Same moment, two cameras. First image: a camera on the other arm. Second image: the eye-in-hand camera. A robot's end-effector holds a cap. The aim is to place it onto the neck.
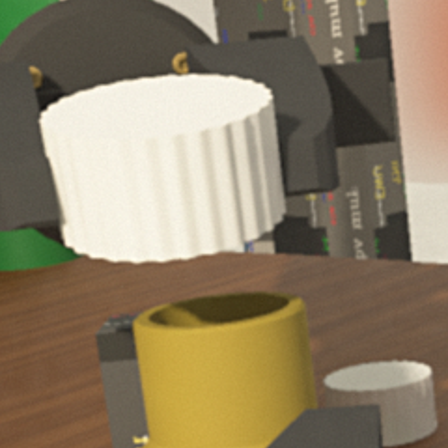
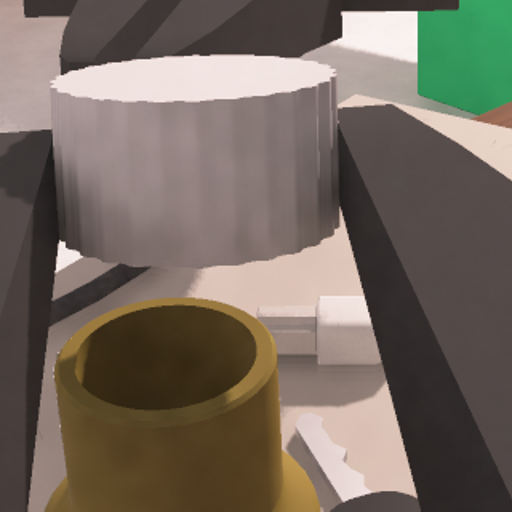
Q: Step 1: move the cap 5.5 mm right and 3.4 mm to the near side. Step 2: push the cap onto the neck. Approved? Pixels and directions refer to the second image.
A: Not yet. That move goes the wrong way. Tilt the cap's top 2° left and 12° to the near side, pivoting on its leading end. Move the cap 5.5 mm left and 3.4 mm to the near side. Then push it straight on.
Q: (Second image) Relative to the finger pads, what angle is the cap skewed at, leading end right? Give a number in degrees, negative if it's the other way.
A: -2
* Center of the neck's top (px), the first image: (219, 309)
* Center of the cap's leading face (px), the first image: (175, 220)
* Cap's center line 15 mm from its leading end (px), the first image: (161, 127)
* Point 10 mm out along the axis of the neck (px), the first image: (211, 249)
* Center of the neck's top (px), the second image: (165, 353)
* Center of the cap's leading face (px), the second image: (199, 224)
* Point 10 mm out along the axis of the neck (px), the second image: (159, 284)
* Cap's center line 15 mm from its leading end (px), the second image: (195, 104)
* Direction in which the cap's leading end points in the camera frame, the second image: [0.03, 0.99, 0.16]
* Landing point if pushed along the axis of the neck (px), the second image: (208, 334)
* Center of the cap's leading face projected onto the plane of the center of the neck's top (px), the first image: (188, 318)
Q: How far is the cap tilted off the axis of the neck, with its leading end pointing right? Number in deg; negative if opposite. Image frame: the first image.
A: 1
